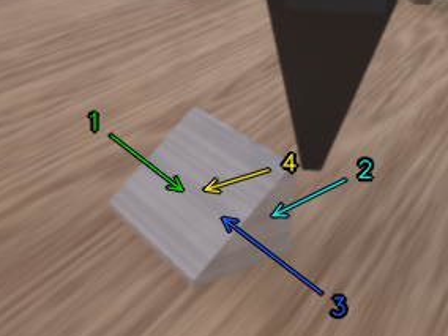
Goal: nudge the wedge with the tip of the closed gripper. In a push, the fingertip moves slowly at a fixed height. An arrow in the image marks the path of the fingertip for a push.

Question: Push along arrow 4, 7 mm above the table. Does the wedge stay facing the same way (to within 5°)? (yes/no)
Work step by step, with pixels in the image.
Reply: The push goes from (268, 170) to (205, 189).
In the image, it goes mostly left.
The center of mass is at (207, 196). Projected to the push's height, it's at (207, 206).
The push's line passes above the center of mass.
Pushing left, above the center of mass, turns it counterclockwise.
Answer: no
